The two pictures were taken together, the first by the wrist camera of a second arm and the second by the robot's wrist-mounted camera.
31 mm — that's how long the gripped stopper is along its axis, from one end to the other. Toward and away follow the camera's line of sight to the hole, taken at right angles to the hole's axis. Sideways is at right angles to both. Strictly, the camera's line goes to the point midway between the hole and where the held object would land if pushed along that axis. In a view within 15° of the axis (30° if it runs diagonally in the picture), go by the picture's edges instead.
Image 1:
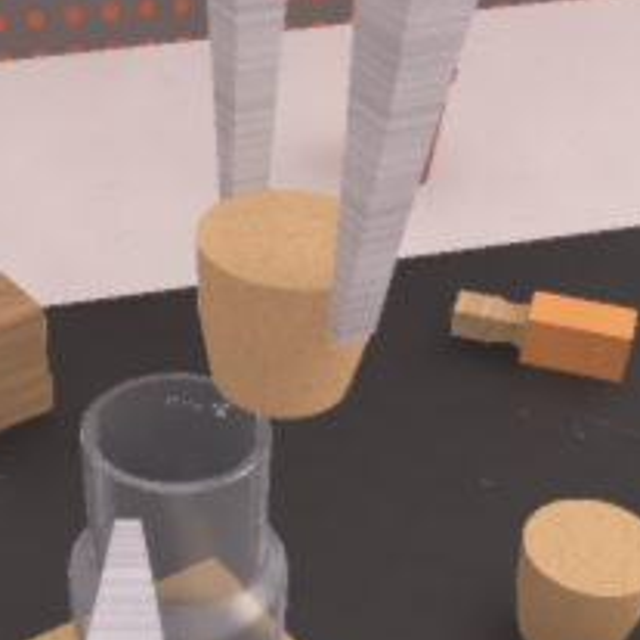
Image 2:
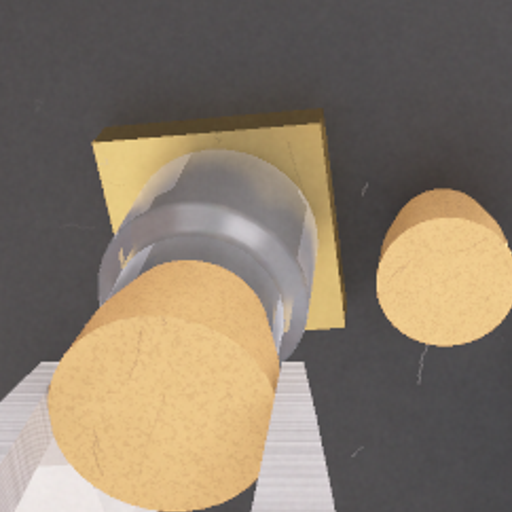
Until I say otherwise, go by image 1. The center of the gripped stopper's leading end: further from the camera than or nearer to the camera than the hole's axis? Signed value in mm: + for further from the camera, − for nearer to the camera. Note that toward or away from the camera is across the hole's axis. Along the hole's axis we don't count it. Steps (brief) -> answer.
Image 1: leading end at [280, 375], hole at [176, 428]
Image 2: leading end at [193, 329], hole at [173, 387]
Let g be the gap along the axis, d the offset away from image 1's camera, and s the offset to the right in image 1
s ≈ 20.9 mm
In image 1 it looks 10.3 mm out along the axis: 0.79 g + 0.62 d - 0.03 s = 10.3
In image 2 it looks 0.0 mm across the axis (right is positive): -0.99 d + 0.13 s = 0.0
Solving: g = 11.7 mm, d = 2.7 mm
Answer: 2.7
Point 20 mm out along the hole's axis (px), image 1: [174, 346]
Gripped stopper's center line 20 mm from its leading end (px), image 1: [288, 288]
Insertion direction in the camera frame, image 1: [-0.03, 0.73, 0.68]
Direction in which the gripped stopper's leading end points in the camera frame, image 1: [-0.07, 0.73, 0.68]
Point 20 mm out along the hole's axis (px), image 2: [153, 443]
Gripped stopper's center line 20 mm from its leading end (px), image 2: [175, 384]
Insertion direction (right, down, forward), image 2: [0.00, -0.50, 0.86]
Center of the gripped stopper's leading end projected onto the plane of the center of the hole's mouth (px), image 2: [203, 300]
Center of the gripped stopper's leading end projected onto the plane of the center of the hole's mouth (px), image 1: [277, 422]
